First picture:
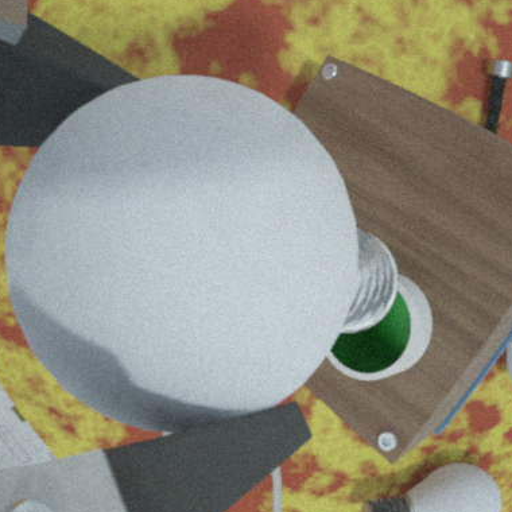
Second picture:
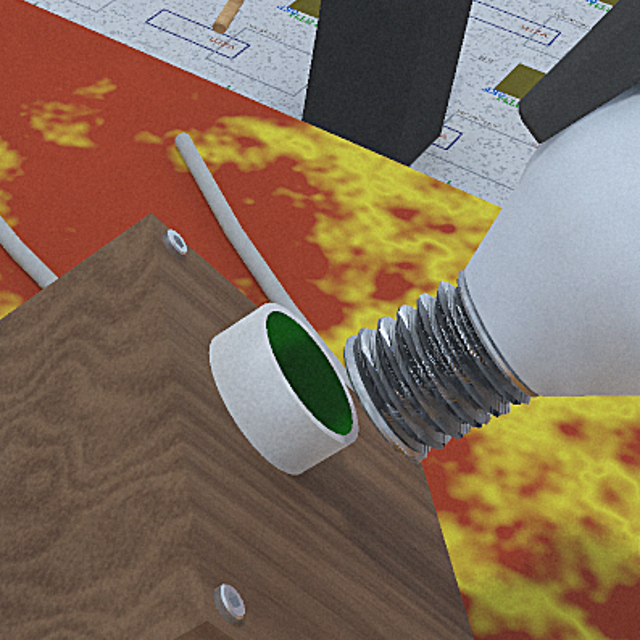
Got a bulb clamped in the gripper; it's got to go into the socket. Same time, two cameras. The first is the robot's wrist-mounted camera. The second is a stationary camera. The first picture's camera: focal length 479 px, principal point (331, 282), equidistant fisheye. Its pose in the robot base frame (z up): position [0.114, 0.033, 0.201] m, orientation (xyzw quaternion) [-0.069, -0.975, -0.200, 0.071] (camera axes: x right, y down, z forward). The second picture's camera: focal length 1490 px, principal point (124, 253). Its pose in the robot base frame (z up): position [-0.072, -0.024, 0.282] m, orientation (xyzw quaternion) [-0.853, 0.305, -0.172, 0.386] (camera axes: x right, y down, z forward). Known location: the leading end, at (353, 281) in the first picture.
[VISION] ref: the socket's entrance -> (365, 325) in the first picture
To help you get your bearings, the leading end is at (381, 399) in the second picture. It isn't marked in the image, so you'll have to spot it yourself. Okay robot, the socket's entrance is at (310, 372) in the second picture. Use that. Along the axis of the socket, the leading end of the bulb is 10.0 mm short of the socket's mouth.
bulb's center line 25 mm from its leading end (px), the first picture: (298, 272)
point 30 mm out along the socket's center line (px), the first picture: (304, 330)
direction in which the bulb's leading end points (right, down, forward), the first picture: [0.49, 0.07, 0.87]
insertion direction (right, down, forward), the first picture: [0.50, 0.04, 0.87]
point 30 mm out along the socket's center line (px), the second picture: (445, 287)
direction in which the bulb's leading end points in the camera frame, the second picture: [-0.77, 0.50, 0.40]
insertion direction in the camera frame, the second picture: [-0.76, 0.53, 0.38]
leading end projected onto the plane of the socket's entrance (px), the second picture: (336, 426)
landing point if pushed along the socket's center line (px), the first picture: (370, 282)
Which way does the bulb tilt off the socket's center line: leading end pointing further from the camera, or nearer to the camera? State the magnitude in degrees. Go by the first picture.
1° further
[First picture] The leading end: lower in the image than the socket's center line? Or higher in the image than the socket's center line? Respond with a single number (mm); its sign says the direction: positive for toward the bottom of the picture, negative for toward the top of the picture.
-11
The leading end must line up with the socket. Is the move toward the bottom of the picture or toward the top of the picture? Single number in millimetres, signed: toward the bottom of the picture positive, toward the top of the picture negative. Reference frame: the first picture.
11
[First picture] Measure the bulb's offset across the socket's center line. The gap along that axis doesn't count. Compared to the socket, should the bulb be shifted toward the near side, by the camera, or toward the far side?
Toward the far side, 2 mm.
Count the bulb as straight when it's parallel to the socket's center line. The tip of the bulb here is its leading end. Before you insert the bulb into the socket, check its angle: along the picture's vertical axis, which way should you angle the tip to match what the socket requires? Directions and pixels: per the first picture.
Up
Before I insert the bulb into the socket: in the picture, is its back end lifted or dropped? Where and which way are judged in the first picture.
Lifted
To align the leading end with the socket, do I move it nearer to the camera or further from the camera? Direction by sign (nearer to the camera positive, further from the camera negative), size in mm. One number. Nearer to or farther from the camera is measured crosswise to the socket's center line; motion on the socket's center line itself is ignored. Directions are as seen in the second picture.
-4
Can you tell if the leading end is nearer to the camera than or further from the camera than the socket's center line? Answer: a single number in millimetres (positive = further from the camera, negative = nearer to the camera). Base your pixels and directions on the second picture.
-4
